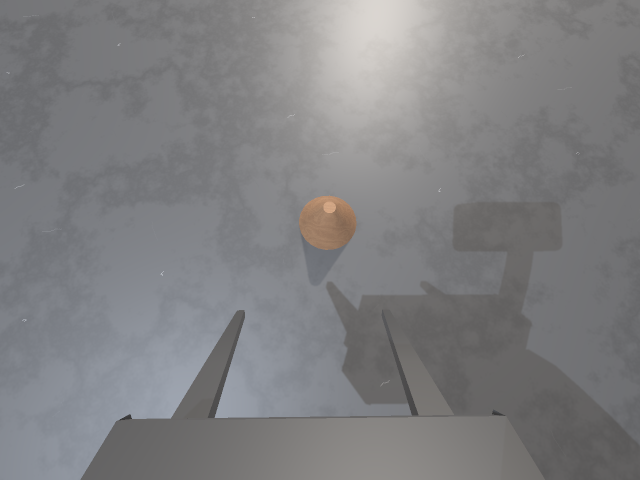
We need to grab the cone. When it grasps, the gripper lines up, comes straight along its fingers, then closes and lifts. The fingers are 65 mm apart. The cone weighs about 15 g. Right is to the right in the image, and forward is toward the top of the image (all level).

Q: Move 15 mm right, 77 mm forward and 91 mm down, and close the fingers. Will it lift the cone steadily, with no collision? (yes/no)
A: no
